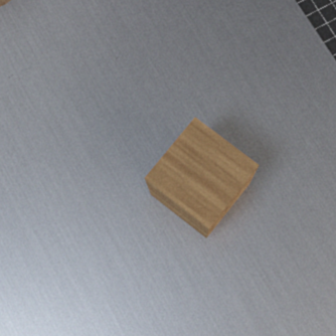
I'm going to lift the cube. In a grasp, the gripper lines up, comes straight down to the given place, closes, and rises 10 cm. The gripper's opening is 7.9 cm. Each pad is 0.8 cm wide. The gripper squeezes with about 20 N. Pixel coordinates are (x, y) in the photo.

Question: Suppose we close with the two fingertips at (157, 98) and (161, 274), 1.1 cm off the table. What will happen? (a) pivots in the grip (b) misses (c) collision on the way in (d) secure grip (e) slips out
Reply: e
